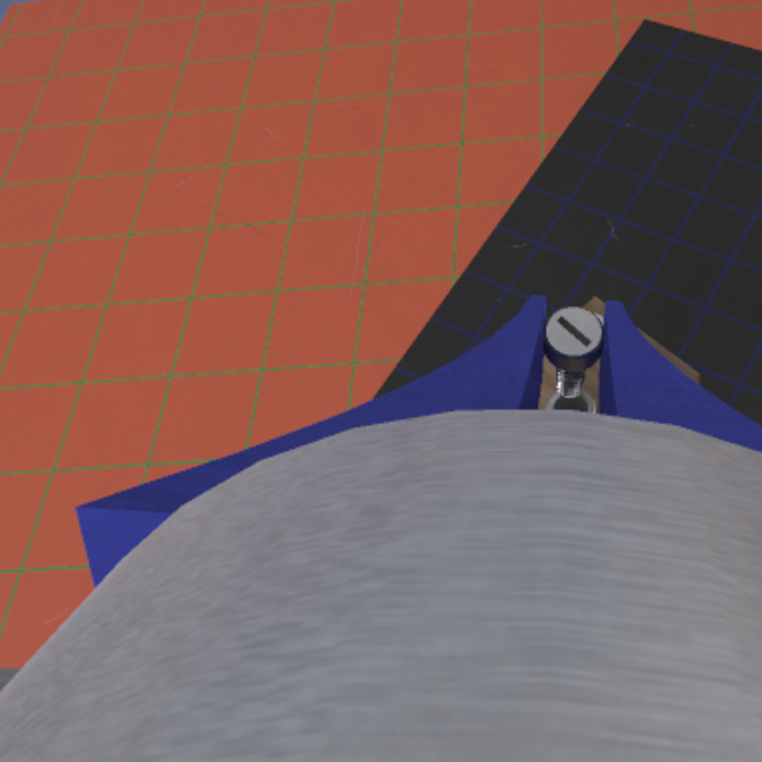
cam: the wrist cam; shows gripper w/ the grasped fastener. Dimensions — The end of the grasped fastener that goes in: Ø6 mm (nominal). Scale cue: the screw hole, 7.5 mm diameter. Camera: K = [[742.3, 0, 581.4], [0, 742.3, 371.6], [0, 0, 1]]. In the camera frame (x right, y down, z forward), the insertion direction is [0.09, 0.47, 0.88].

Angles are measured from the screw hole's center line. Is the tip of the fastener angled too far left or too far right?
Too far left
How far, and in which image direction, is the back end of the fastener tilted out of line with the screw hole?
8° to the right
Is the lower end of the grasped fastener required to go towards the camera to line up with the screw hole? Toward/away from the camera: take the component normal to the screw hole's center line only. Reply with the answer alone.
yes
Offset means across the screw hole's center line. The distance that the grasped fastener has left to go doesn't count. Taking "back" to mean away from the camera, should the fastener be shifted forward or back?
forward
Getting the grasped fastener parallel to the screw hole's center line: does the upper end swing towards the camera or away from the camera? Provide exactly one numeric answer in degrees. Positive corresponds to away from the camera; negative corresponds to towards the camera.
2
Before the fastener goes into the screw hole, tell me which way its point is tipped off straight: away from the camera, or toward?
Away
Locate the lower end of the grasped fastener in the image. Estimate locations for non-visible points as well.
(570, 386)
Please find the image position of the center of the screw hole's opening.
(570, 408)
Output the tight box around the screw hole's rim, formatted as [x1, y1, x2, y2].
[553, 392, 588, 424]
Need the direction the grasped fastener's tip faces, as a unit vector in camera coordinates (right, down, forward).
[-0.05, 0.46, 0.89]
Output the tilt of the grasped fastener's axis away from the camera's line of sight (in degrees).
26
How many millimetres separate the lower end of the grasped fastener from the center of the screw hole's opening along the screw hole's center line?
2.2 mm
